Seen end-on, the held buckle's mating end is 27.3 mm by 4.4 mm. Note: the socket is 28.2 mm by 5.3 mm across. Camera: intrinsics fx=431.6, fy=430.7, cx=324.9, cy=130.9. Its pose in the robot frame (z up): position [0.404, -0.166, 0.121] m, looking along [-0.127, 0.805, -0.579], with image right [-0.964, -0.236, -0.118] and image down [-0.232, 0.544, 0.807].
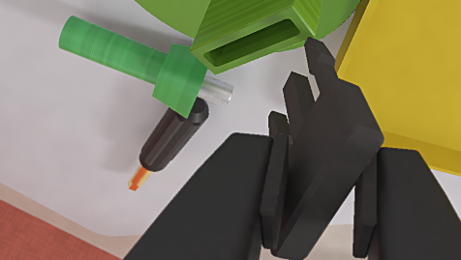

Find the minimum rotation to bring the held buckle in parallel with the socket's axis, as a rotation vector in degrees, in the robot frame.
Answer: [-23, 11, 0]
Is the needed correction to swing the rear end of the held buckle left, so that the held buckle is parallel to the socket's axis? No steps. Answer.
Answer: Yes
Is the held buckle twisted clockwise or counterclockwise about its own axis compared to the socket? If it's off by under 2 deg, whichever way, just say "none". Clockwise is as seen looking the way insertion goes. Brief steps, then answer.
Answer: Across its leading end, its midline runs from [286, 79] to [302, 85]
Matched to the socket, that would run from [289, 75] to [299, 88]
So it's rolled about 31° counterclockwise
So: Counterclockwise
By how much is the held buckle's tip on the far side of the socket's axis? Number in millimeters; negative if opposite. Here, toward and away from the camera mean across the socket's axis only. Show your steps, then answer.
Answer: Leading end at [294, 82], socket at [249, 44]
Gap along the axis ≈ 6.4 mm
Pushed straight in, it lands at [298, 63]
Its miss has a component of 4.9 px farther from the camera
Scale that way ≈ 2.76 px/mm
Offset = 4.9 / 2.76 = 1.8 mm
So: +1.8
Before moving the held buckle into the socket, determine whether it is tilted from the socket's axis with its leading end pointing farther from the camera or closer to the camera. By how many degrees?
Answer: Farther, 23 deg
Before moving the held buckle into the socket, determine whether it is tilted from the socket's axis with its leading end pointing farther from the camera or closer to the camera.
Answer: Farther
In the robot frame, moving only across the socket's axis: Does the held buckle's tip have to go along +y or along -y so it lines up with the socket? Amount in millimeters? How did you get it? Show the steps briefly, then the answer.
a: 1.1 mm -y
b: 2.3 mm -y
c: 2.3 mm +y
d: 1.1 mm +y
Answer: Move right ≈ -13.2 mm, along [-1.00, 0.04, 0.00]
Move farther from the camera ≈ -1.8 mm, along [0.04, 1.00, 0.00]
y: -13.2 × 0.04 + -1.8 × 1.0 = -2.3 mm
So: b
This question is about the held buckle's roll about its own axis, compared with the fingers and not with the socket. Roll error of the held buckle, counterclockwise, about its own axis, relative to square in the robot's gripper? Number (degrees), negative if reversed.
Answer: -23
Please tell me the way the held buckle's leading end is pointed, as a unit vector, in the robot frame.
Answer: [0.19, 0.38, -0.90]
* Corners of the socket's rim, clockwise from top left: [201, 54], [289, 17], [301, 33], [215, 67]
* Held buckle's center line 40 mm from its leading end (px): [321, 190]
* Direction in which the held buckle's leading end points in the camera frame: [-0.17, -0.56, 0.81]
